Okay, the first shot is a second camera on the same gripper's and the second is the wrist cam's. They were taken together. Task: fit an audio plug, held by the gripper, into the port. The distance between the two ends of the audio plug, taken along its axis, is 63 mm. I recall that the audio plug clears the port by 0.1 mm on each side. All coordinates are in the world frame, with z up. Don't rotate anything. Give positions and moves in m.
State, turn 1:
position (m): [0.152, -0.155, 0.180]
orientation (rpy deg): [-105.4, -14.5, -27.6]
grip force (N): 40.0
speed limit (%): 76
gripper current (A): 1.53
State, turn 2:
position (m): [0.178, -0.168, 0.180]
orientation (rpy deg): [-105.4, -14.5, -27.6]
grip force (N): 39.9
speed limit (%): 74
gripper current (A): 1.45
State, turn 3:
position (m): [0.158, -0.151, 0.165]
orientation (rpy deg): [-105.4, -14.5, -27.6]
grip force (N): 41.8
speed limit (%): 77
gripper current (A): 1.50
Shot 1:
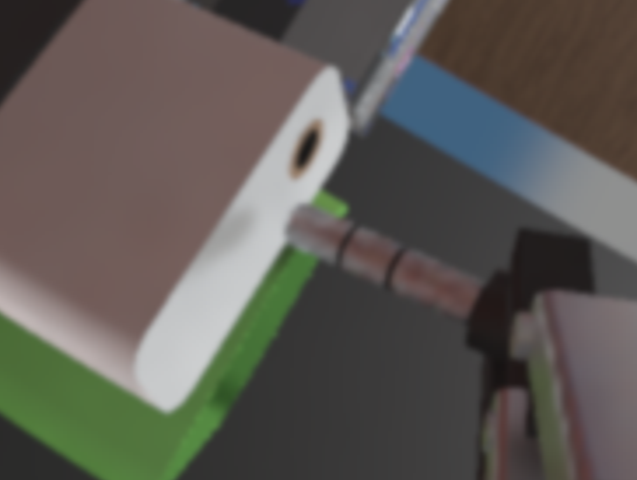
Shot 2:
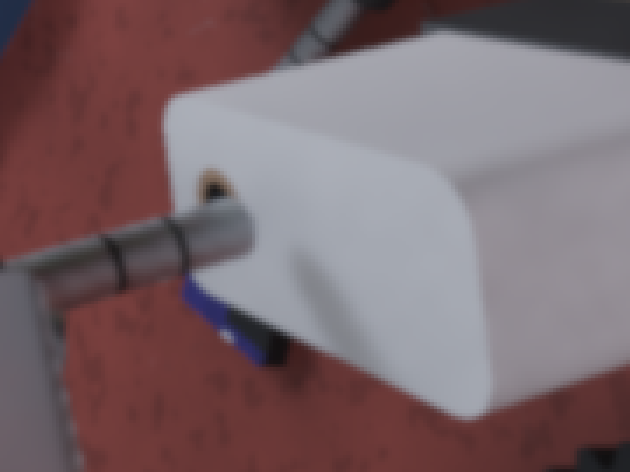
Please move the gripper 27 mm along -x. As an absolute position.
[0.131, -0.151, 0.165]

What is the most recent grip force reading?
41.8 N

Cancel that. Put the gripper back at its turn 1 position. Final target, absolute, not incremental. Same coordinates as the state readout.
[0.152, -0.155, 0.180]
